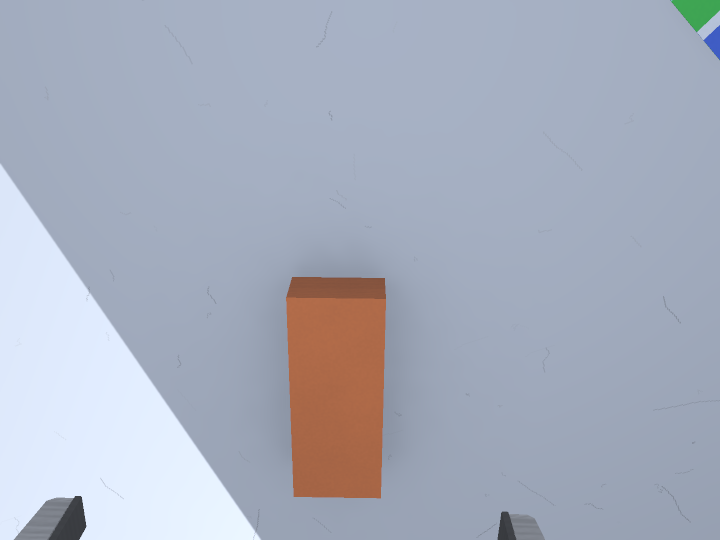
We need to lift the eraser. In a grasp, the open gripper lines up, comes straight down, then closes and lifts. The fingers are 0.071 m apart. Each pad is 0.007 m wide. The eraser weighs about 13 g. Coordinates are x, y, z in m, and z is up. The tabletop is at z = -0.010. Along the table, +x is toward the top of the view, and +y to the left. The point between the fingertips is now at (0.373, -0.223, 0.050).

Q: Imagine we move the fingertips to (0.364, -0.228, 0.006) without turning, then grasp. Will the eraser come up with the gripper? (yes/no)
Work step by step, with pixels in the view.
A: Open fingertips: (186, 408) and (483, 419)
Their height above the table: 0.016 m
Way in: clear.
Between the pads: nothing. They close 0.004 m short of it.
Answer: no
